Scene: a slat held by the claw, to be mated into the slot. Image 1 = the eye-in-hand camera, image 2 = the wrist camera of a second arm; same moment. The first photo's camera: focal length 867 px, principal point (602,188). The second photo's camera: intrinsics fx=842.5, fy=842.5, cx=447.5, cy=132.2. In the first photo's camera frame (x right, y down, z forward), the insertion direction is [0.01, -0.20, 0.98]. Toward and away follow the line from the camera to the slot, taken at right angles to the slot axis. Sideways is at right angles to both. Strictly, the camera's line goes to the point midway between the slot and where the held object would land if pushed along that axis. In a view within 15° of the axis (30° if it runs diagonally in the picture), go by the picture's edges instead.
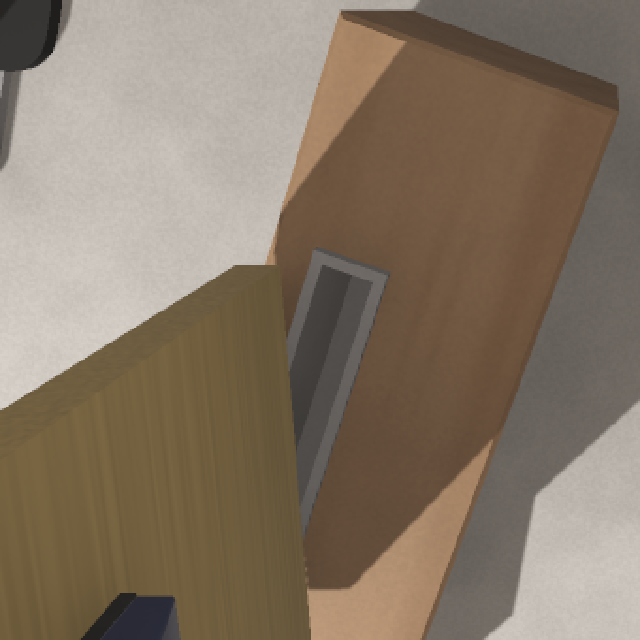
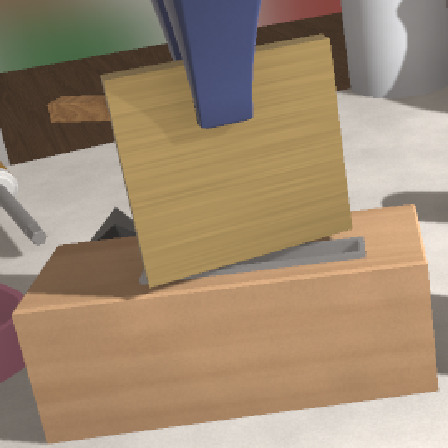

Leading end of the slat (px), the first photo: (275,459)
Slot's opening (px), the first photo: (290,455)
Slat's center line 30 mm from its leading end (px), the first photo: (171,586)
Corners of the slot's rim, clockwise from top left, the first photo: (322,264), (372,282), (261,629), (214,614)
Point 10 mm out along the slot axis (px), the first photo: (264,490)
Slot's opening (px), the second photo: (255,257)
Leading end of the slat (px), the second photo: (253,252)
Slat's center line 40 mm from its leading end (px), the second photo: (232,127)
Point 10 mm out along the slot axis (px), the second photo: (250,227)
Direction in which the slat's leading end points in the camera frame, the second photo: [0.07, 0.93, 0.36]
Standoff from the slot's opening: 2.3 mm
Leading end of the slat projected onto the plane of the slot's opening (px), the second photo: (254,259)
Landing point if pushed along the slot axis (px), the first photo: (281,451)
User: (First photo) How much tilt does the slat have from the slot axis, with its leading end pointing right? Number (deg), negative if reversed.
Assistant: 1
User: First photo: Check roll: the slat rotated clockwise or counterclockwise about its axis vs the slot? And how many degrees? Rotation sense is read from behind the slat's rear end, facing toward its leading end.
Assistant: Counterclockwise, 20°
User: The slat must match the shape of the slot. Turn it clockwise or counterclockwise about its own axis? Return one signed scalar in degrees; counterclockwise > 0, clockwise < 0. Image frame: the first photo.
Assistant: -20
